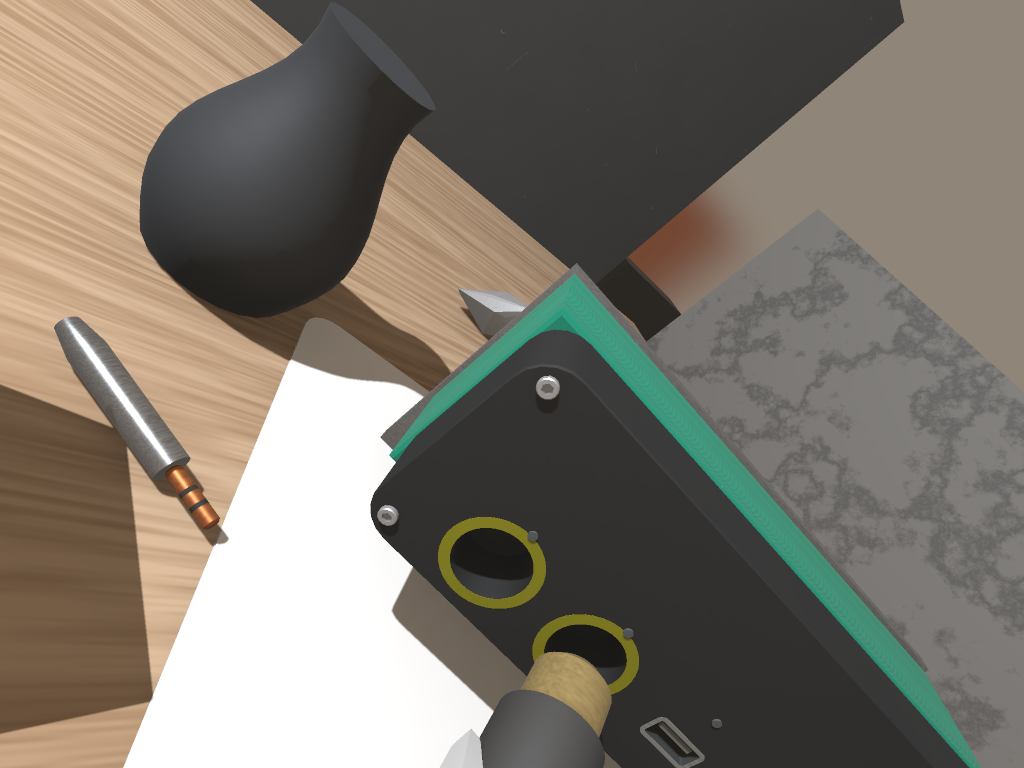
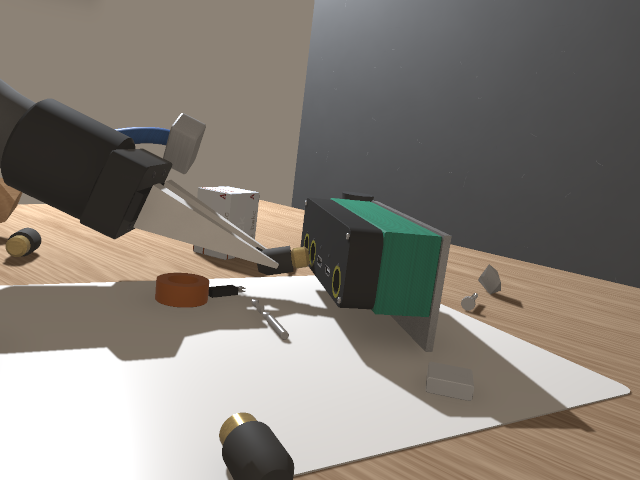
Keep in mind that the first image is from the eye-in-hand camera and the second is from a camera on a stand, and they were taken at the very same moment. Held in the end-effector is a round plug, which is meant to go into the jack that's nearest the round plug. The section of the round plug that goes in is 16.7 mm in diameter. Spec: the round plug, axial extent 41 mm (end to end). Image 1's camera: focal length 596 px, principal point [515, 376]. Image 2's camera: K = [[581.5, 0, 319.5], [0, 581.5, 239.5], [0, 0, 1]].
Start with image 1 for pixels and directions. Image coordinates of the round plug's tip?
[575, 675]
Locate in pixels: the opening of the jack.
[584, 657]
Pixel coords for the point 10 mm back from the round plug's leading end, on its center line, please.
[556, 717]
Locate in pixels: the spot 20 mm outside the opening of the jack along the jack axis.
[579, 747]
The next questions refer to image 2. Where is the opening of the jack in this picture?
[312, 253]
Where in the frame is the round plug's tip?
[308, 256]
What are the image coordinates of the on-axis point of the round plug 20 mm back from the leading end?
[284, 259]
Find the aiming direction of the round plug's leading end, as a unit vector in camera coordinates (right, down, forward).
[0.99, -0.14, 0.02]
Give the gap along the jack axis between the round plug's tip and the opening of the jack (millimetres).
2.8
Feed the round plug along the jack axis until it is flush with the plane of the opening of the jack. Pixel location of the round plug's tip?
[312, 256]
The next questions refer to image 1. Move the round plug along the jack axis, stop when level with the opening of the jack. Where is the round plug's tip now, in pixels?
[576, 664]
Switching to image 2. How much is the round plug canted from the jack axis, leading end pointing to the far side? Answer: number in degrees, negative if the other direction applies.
-12
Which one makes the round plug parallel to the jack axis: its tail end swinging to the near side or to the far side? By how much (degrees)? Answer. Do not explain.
12° to the near side
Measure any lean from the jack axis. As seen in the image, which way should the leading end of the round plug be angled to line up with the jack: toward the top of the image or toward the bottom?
bottom
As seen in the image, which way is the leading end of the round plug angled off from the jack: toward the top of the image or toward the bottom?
top
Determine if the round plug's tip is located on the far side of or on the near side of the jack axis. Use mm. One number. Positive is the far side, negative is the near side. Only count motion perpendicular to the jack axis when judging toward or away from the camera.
+0.1
